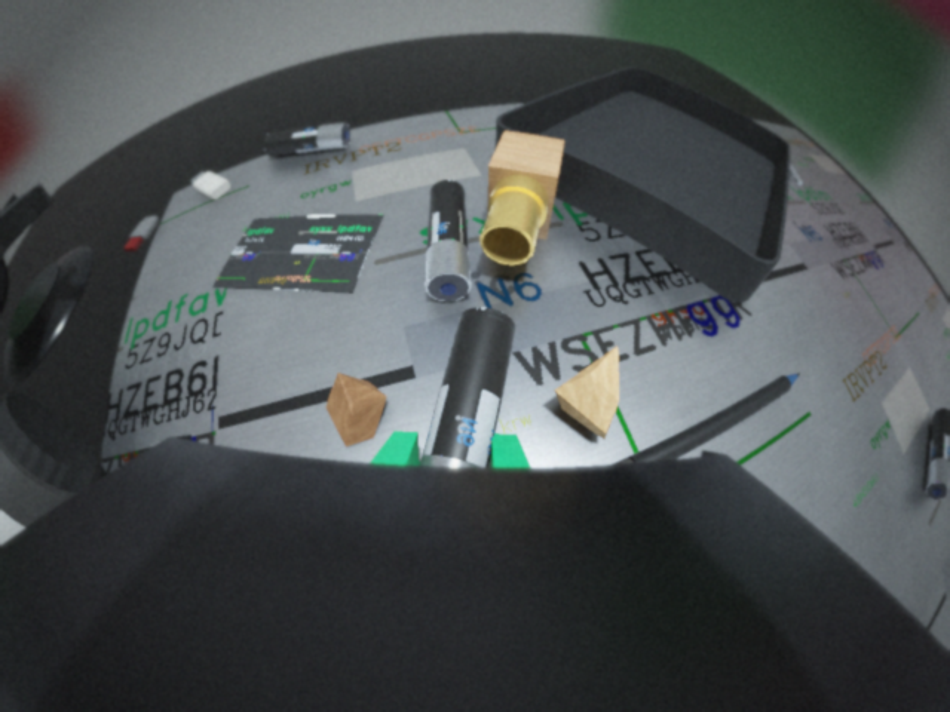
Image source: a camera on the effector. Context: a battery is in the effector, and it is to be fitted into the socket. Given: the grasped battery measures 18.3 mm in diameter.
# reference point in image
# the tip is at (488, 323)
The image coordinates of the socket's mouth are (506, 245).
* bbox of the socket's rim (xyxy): [482, 226, 530, 262]
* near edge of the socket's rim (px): (511, 228)
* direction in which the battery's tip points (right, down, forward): [0.21, -0.86, 0.46]
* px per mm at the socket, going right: 2.6
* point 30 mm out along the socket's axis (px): (489, 303)
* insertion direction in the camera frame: [0.24, -0.84, 0.49]
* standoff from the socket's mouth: 40.5 mm
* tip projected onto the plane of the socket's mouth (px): (511, 239)
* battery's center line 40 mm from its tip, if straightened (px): (454, 440)
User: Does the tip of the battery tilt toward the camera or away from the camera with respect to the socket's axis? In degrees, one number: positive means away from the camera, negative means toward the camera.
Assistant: -2
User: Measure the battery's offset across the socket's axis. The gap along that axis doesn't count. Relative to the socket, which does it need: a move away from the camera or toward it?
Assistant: away
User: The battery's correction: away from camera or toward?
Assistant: Away from the camera.
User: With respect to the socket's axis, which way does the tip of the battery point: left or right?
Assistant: left
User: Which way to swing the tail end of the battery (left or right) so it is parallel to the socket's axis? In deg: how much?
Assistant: left, 2°
